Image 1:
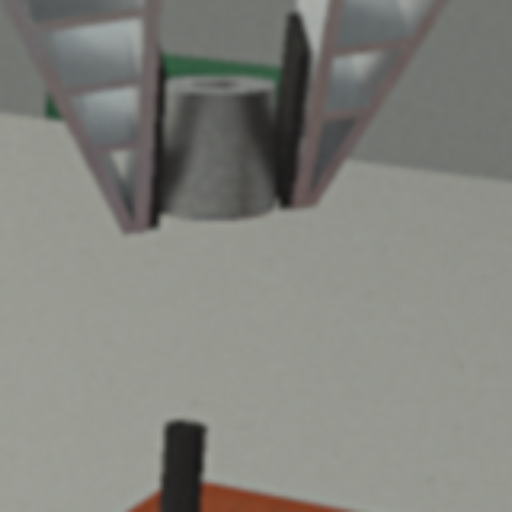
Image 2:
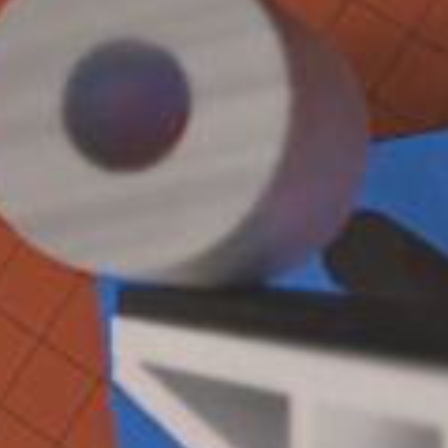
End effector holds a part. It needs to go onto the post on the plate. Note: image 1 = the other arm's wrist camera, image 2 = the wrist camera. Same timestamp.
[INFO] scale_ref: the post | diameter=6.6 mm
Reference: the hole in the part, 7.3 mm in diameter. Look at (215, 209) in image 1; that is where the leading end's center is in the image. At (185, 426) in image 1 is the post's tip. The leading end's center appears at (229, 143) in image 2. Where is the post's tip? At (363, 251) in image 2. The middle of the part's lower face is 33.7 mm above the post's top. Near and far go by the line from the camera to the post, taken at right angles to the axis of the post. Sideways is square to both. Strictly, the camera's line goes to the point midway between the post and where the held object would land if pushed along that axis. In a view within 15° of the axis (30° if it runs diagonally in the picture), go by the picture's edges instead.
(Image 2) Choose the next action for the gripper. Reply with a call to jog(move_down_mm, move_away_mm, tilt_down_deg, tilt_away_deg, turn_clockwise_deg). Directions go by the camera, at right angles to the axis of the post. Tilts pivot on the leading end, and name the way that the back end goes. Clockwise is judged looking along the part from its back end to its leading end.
jog(1.6, -1.4, -4, 2, 0)
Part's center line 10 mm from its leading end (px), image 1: (215, 143)
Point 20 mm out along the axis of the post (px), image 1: (195, 298)
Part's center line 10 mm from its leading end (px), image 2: (178, 124)
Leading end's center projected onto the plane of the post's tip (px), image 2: (358, 223)
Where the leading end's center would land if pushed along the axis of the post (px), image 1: (198, 425)
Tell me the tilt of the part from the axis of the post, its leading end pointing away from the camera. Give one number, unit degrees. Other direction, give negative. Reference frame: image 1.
0.8
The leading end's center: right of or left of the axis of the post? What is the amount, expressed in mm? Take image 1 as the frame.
Right, 2.0 mm
